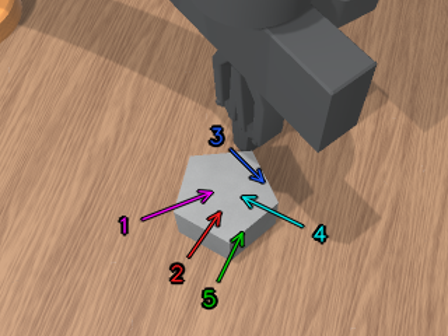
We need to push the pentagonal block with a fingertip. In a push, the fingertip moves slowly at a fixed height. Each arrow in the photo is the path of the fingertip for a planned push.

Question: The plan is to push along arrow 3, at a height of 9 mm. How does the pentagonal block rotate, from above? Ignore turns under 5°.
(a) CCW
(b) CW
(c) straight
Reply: b
